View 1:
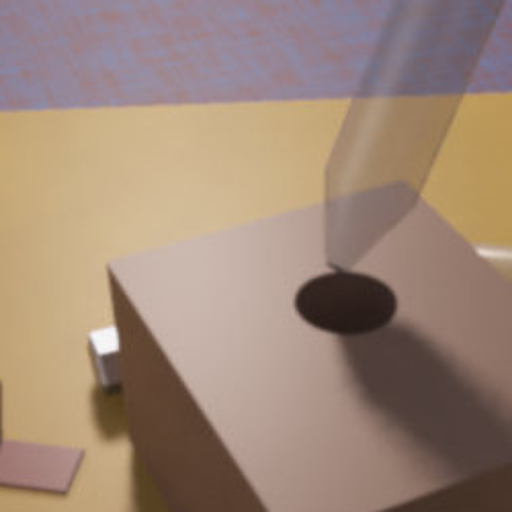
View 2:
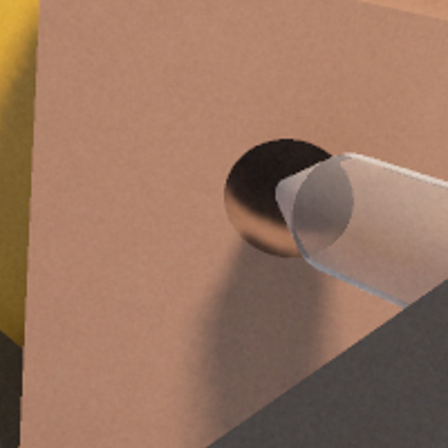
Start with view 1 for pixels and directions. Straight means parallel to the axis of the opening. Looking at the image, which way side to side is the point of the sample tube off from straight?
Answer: Left

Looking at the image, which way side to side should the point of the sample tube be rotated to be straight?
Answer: Right

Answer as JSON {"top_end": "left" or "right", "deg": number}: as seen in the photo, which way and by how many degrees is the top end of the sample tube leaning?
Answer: {"top_end": "right", "deg": 20}

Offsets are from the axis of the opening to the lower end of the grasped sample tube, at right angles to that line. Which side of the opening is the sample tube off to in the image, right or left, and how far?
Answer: Left, 3 mm

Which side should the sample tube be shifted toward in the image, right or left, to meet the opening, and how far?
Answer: Right, 3 mm

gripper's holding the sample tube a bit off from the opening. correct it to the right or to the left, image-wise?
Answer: to the right

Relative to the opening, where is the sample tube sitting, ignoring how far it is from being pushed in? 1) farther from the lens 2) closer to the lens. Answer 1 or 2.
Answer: 1

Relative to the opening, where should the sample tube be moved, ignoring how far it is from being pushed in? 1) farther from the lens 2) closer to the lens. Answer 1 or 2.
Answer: 2

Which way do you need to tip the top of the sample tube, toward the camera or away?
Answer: toward
